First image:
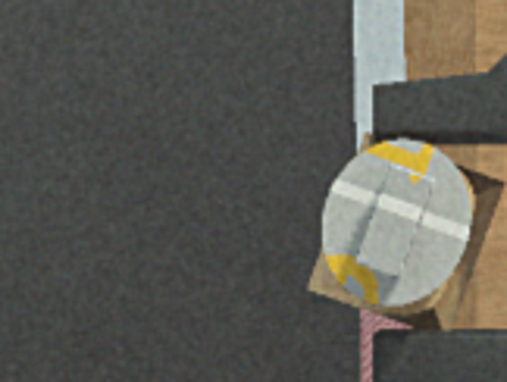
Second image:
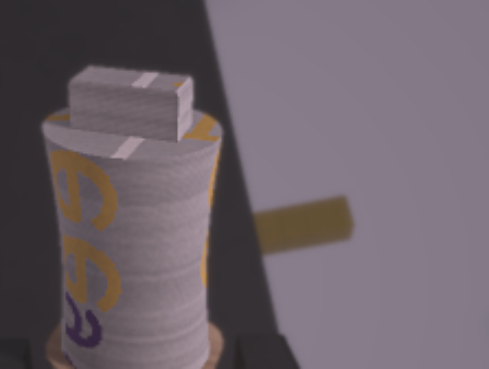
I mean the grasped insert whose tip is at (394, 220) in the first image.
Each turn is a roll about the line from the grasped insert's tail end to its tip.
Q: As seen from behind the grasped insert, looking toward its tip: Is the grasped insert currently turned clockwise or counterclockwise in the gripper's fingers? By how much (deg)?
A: 20° counterclockwise

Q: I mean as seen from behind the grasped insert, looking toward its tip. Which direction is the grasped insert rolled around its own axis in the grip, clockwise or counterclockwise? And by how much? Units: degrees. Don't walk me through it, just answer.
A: 20° counterclockwise

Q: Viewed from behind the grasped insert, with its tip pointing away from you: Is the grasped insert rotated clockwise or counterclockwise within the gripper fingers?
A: counterclockwise

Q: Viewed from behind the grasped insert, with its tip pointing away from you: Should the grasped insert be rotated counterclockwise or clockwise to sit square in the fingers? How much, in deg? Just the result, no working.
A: 20° clockwise
